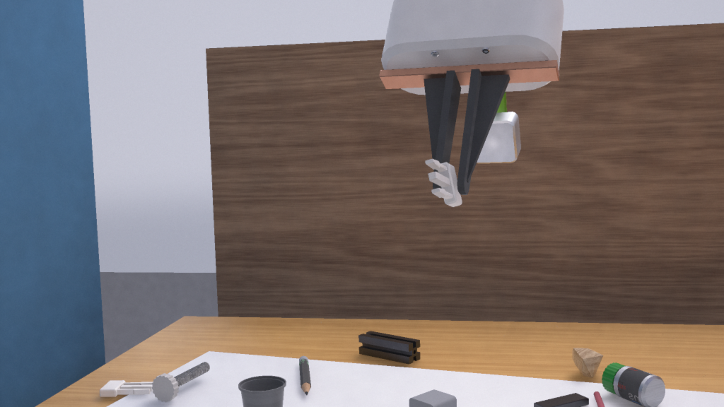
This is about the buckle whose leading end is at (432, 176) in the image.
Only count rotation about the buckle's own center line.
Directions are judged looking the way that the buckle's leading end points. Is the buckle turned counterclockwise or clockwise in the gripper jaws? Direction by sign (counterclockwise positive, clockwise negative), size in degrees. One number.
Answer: -15
